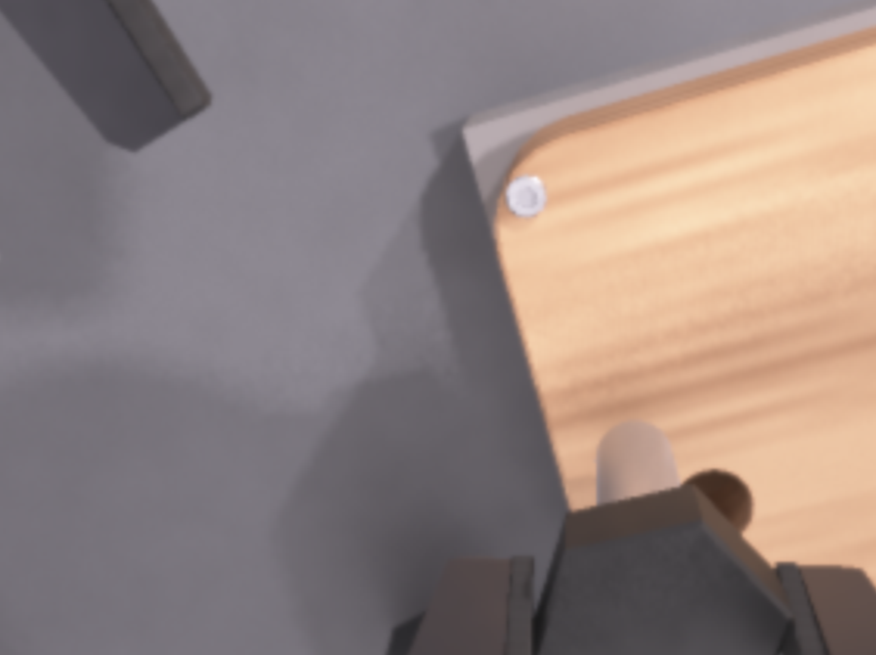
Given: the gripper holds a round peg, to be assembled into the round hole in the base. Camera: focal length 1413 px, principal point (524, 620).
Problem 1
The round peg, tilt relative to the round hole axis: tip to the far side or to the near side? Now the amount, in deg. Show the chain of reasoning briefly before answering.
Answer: If it were straight, the round peg would be seen about 19° from end-on
It's seen about 14° from end-on
Its tail end leans 19 - 14 = 5° to the near side, so its tip points to the far side
Final answer: far side, 5°
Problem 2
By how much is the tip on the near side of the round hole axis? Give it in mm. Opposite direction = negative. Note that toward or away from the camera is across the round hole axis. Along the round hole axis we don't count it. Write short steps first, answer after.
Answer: Tip at (633, 455), round hole at (712, 508)
Gap along the axis ≈ 5.8 mm
Pushed straight in, it lands at (632, 441)
Its miss has a component of 81.2 px to the near side
Scale that way ≈ 7.04 px/mm
Offset = 81.2 / 7.04 = 11.5 mm
Final answer: 11.5
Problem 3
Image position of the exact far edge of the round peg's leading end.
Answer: (639, 482)
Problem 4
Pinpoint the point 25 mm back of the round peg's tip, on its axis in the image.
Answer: (641, 511)
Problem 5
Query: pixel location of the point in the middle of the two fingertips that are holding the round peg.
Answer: (652, 582)
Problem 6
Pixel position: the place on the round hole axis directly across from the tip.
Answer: (716, 524)
